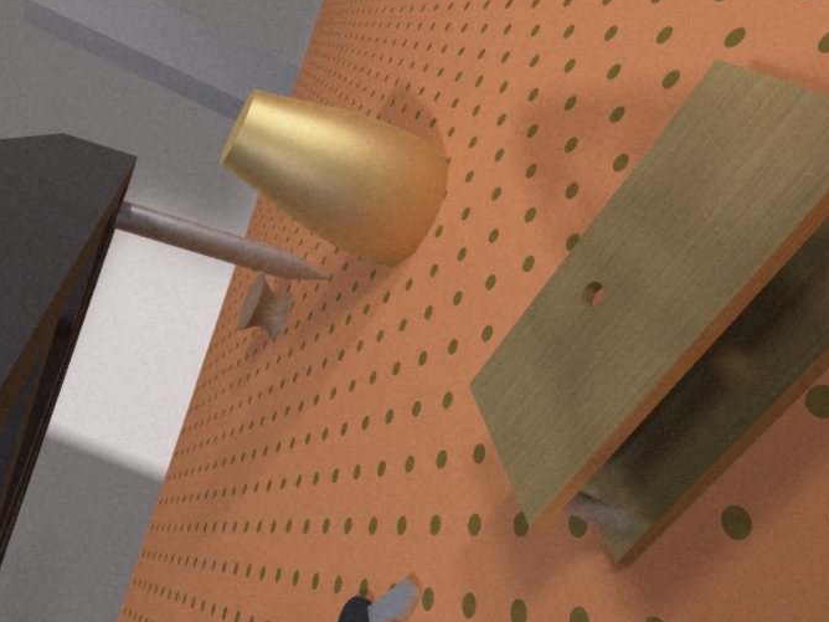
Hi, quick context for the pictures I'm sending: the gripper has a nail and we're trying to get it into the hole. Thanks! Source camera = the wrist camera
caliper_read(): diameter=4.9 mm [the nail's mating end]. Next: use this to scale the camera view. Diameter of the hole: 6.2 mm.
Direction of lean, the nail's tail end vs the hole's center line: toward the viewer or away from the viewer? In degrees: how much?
0°
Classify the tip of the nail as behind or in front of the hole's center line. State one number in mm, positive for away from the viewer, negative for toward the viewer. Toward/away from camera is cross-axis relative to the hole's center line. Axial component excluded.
-20
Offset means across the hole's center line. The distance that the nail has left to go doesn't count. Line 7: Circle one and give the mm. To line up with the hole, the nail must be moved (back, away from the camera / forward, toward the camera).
Back, away from the camera, 20 mm
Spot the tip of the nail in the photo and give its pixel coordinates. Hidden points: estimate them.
(328, 277)
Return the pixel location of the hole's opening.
(592, 295)
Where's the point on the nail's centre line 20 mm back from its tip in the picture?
(219, 244)
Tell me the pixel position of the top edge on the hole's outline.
(597, 282)
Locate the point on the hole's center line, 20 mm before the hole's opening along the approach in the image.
(513, 258)
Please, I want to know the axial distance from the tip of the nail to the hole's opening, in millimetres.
62
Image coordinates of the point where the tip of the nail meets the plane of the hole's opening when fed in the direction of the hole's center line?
(626, 411)
